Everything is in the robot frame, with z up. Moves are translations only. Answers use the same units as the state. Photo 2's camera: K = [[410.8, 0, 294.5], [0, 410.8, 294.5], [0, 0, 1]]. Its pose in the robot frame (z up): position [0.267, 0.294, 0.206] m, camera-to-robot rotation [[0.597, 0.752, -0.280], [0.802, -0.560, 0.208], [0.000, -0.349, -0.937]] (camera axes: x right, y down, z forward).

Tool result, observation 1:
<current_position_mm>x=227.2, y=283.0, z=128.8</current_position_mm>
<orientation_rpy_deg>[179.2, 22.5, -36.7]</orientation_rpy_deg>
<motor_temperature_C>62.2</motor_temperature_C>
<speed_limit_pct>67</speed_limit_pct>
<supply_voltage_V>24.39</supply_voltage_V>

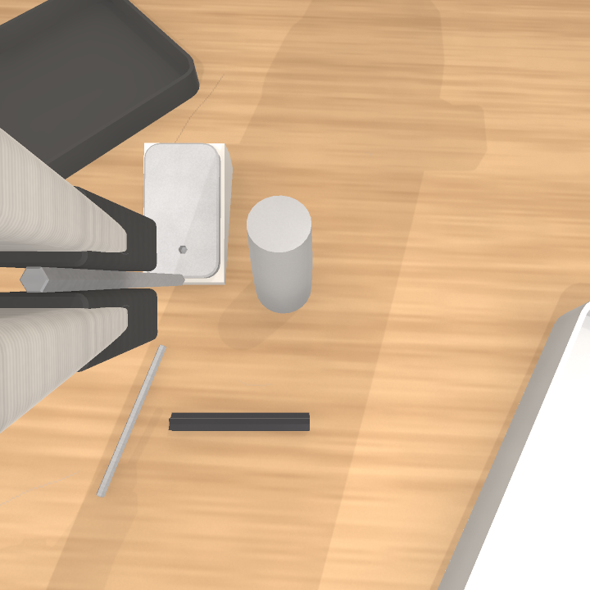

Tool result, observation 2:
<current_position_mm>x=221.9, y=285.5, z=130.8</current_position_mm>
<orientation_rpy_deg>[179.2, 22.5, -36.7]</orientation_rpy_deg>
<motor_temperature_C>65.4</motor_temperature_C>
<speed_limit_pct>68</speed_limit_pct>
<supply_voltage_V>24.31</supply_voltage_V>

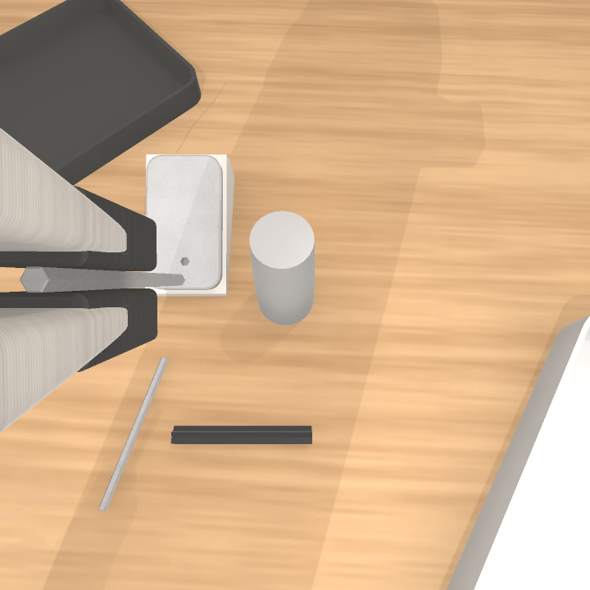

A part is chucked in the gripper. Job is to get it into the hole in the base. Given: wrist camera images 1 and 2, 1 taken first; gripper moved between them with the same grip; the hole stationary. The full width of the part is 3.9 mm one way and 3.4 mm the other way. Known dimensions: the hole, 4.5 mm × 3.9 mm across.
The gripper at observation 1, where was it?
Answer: x=227.2, y=283.0, z=128.8

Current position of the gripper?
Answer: x=221.9, y=285.5, z=130.8

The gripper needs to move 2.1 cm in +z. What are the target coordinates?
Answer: x=221.9, y=285.5, z=151.8
